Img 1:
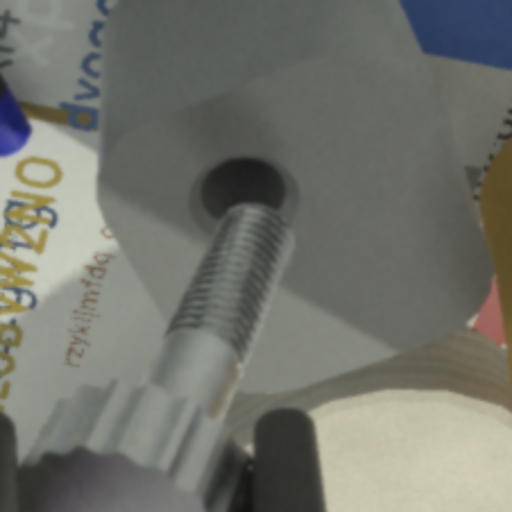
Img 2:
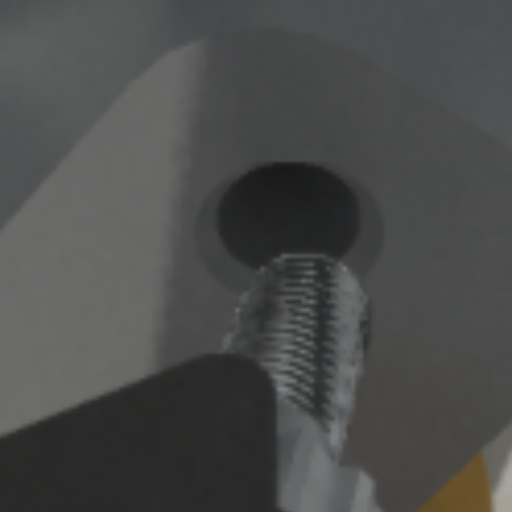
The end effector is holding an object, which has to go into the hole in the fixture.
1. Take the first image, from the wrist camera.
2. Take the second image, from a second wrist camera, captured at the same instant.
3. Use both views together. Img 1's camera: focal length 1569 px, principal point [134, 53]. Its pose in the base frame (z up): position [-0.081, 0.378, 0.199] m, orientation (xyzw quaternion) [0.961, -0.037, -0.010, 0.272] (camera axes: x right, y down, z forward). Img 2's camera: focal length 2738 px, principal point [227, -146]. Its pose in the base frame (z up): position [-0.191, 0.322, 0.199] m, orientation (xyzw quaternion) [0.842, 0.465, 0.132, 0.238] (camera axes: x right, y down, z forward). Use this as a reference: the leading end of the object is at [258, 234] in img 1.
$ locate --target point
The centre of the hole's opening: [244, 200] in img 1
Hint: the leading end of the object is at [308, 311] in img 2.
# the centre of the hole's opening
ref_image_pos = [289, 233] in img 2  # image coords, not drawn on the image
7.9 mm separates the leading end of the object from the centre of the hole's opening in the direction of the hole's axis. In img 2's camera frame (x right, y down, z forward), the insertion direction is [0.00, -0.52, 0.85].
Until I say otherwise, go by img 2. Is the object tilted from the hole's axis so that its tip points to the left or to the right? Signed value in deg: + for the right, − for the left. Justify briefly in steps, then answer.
Tip at [308, 311]
10 mm back along its center line: [290, 369]
If it were straight, that would be at [311, 407]
The difference has a component of 19.9 px to the left
At about 14.24 px/mm, that's 19.9 / 14.24 = 1.4 mm
Its tail end leans asin(1.4 / 10) = 8° that way, so its tip points to the right
Answer: 8
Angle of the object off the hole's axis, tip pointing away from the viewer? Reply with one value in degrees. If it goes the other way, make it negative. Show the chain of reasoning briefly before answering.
Tip at [308, 311]
10 mm back along its center line: [290, 369]
If it were straight, that would be at [311, 407]
The difference has a component of 32.4 px toward the viewer
At about 10.77 px/mm, that's 32.4 / 10.77 = 3.0 mm
Its tail end leans asin(3.0 / 10) = 17° that way, so its tip points away from the viewer
Answer: 17
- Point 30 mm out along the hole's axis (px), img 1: [259, 361]
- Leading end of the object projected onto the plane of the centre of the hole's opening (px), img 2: [305, 241]
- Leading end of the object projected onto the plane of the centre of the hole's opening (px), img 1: [254, 195]
